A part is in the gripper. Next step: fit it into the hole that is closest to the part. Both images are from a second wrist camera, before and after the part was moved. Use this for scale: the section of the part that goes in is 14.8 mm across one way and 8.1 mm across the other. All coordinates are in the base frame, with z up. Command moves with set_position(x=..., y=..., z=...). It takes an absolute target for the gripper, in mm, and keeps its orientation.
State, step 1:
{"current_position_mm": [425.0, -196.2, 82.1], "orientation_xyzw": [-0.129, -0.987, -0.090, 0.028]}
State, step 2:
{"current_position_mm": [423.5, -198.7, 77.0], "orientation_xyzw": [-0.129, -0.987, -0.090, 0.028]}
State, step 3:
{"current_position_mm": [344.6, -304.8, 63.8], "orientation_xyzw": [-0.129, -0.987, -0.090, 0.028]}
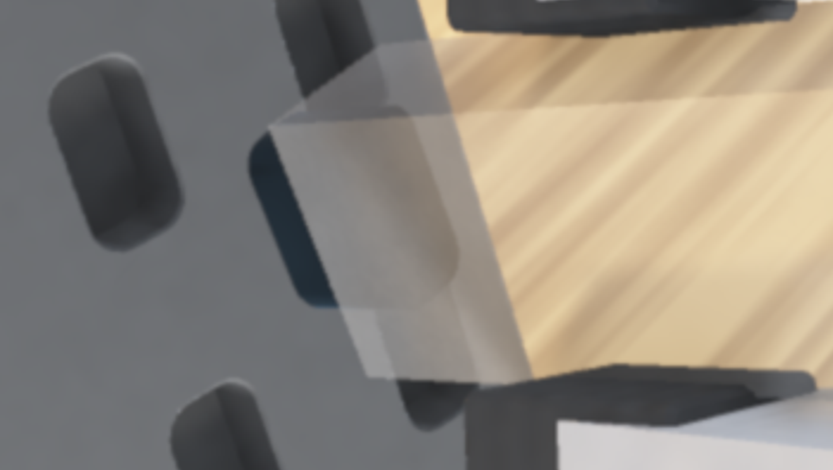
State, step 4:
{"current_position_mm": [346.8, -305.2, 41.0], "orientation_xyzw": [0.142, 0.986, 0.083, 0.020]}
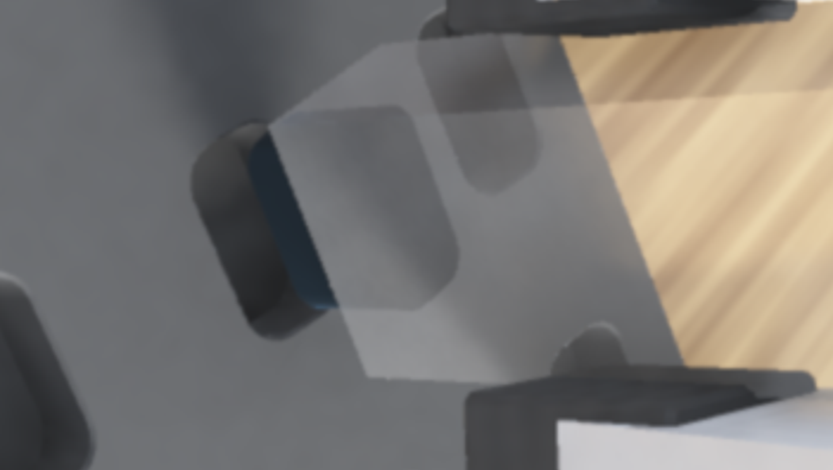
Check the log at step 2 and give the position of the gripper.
[423.5, -198.7, 77.0]
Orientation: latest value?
[0.142, 0.986, 0.083, 0.020]
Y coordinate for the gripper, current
-305.2 mm
